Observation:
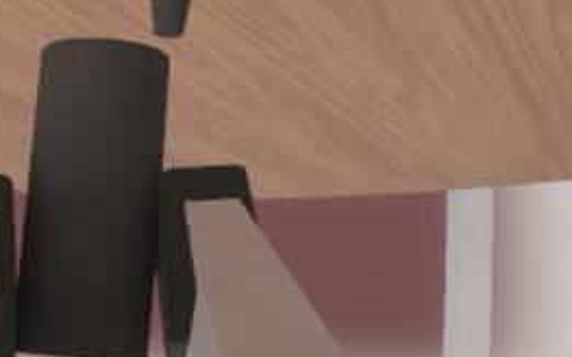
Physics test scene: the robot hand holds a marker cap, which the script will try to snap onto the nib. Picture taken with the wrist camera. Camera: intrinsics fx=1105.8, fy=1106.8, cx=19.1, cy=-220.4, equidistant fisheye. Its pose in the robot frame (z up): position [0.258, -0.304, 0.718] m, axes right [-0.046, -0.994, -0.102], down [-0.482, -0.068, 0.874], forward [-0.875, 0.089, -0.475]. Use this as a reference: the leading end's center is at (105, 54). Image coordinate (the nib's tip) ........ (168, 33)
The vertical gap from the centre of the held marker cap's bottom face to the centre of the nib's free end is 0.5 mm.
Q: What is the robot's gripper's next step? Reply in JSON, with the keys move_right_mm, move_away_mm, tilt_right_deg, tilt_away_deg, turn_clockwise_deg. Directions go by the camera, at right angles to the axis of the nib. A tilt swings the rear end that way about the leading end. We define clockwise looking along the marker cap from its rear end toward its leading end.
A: {"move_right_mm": 7.9, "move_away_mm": -10.5, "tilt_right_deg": 0, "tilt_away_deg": 0, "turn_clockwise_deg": 0}
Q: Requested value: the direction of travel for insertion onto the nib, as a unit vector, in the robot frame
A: [0.00, 0.00, -1.00]
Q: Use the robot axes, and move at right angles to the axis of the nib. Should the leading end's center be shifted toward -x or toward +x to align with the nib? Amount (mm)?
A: +x, 10.8 mm
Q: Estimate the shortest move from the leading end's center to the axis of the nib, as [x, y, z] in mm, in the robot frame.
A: [10.8, -7.5, 0.0]
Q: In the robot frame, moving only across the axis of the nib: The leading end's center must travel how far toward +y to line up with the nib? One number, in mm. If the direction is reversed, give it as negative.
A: -7.5
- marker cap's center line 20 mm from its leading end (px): (93, 202)
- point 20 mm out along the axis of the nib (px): (158, 192)
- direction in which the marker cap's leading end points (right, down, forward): [0.10, -0.87, 0.48]
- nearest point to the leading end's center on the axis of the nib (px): (168, 37)
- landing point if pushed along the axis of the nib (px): (106, 51)
